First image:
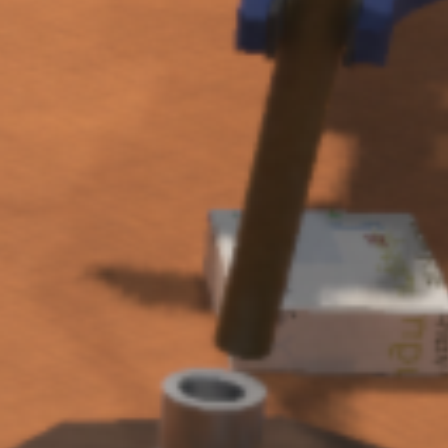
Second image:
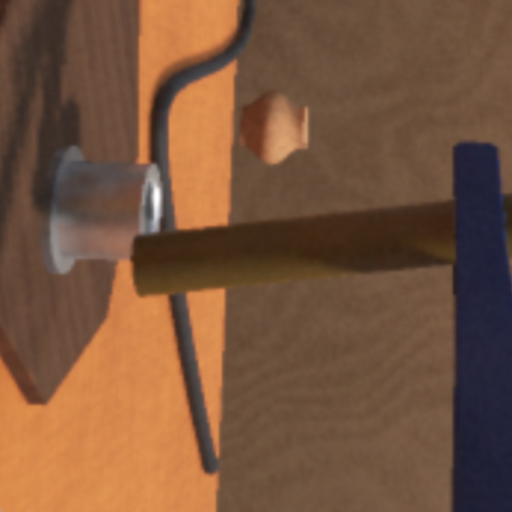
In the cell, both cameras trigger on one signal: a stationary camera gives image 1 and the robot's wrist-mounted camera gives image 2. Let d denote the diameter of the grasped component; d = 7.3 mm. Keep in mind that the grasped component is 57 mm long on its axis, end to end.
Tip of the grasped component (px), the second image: [138, 265]
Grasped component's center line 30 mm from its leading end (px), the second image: [378, 239]
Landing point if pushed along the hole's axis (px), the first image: [241, 354]
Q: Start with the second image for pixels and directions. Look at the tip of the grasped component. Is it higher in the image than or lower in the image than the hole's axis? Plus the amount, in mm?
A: Lower, 6.5 mm
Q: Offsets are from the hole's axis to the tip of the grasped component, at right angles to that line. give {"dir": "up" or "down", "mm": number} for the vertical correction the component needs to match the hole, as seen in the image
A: {"dir": "up", "mm": 6.5}
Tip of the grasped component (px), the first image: [242, 345]
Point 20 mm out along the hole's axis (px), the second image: [299, 218]
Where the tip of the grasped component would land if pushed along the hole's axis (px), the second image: [129, 265]
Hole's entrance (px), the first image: [214, 388]
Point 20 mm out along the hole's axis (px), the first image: [227, 229]
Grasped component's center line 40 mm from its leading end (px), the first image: [311, 39]
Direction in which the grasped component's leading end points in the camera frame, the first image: [-0.16, 0.80, 0.58]
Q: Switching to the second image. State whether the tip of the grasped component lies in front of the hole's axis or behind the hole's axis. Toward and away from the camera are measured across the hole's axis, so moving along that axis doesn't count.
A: In front
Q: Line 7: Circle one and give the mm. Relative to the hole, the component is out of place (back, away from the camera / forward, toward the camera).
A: Forward, toward the camera, 9.8 mm
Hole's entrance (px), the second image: [151, 212]
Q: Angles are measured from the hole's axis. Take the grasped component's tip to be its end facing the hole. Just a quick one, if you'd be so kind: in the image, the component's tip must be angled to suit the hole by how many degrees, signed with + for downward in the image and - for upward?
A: -8°
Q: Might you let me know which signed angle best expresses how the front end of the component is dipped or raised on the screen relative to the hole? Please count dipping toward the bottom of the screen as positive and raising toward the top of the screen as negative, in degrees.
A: +8°
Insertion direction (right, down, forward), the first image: [-0.05, 0.86, 0.51]
